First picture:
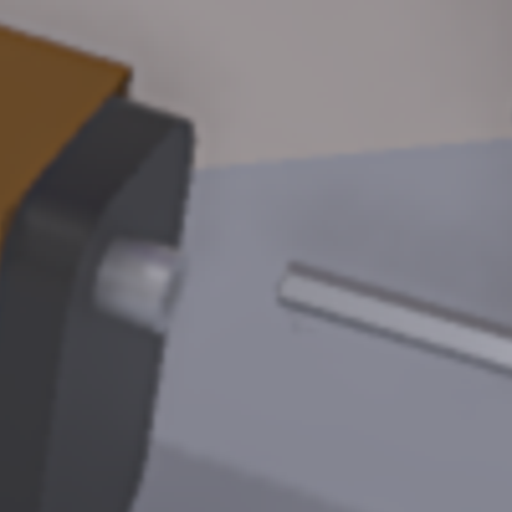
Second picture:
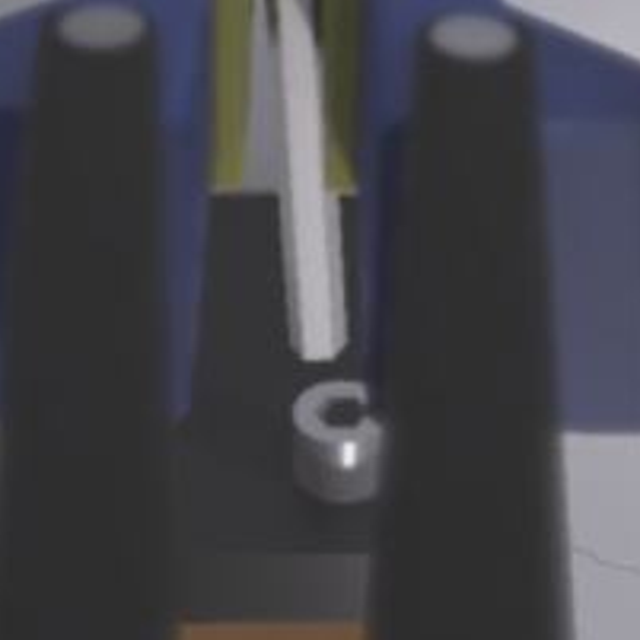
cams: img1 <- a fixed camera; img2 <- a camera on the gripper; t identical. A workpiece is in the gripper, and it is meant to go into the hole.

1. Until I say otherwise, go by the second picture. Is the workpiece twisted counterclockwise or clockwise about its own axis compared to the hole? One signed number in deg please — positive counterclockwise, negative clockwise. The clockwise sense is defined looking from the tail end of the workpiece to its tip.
0
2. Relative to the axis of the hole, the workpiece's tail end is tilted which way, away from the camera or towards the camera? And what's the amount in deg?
0°
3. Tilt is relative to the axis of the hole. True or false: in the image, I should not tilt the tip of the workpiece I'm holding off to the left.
False
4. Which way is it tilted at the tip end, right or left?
right
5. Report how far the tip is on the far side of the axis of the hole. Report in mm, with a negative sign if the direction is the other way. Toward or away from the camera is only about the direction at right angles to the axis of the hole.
-4.3
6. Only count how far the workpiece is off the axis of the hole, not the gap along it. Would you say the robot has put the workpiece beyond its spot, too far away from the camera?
No
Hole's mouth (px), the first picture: [172, 292]
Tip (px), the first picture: [283, 282]
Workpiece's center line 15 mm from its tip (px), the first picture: [426, 326]
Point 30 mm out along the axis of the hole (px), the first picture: [451, 388]
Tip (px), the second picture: [318, 346]
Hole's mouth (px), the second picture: [341, 411]
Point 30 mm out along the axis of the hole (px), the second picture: [341, 130]
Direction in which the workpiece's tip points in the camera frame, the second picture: [0.05, 0.89, 0.46]
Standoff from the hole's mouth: 10.7 mm
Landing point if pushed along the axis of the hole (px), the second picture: [319, 443]
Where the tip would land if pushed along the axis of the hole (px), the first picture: [185, 249]
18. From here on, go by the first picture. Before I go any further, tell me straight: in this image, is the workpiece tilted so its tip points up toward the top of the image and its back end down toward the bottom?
No
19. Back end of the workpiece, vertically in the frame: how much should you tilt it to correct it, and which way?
2°, down
